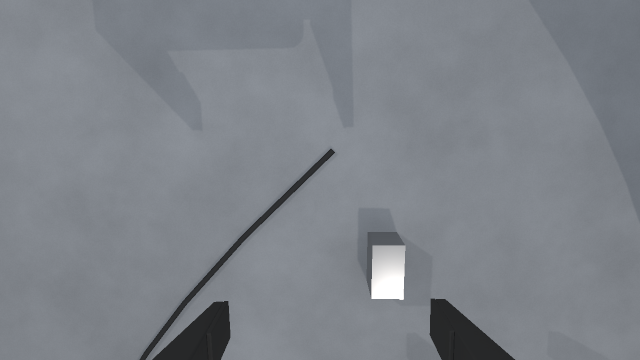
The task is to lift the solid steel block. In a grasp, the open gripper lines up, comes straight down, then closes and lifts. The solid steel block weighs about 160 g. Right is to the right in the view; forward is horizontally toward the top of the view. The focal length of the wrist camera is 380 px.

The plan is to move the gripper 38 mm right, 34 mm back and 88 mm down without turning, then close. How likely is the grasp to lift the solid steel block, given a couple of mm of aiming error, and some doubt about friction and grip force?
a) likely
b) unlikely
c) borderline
c

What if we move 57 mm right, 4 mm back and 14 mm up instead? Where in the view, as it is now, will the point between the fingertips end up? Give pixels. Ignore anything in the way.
(489, 347)

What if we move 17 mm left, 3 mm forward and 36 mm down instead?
(294, 273)
